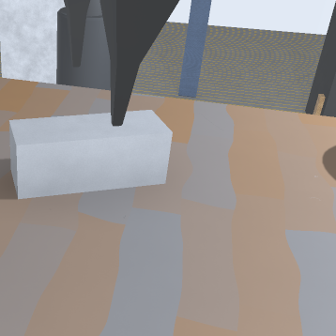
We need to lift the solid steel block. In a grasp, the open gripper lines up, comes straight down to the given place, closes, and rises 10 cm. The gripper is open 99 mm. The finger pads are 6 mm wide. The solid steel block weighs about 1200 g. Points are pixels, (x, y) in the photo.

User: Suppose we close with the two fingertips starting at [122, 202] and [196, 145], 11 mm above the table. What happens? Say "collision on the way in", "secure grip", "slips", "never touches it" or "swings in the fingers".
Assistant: slips
